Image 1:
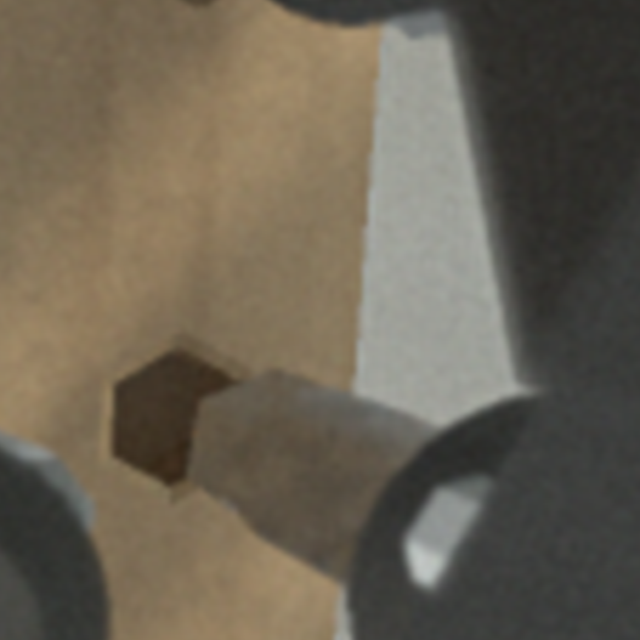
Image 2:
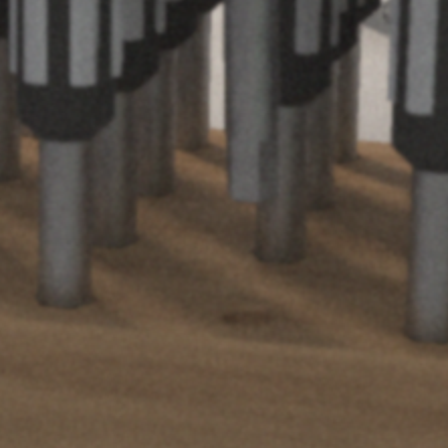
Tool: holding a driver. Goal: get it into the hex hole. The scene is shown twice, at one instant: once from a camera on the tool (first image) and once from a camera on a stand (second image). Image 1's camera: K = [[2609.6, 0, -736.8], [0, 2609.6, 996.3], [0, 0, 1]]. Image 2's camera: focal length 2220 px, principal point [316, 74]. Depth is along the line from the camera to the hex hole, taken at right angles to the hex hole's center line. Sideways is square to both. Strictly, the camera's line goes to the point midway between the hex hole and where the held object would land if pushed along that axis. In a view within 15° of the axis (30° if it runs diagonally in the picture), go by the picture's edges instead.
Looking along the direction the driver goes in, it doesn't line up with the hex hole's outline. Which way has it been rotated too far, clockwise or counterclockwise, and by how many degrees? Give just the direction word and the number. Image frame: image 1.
clockwise 6

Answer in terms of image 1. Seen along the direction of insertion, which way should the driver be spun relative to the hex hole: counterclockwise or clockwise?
It should be spun counterclockwise.

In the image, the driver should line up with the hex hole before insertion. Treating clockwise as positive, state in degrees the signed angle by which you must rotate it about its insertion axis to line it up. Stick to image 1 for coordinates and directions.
-6°

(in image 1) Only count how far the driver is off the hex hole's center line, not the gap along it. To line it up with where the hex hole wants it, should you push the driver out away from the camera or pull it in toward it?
Push out

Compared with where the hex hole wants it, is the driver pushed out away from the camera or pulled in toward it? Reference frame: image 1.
Pulled in

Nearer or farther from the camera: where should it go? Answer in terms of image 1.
farther

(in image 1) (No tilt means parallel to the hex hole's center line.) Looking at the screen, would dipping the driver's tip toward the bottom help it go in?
Yes

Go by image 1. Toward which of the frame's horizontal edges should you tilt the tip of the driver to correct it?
Toward the bottom edge
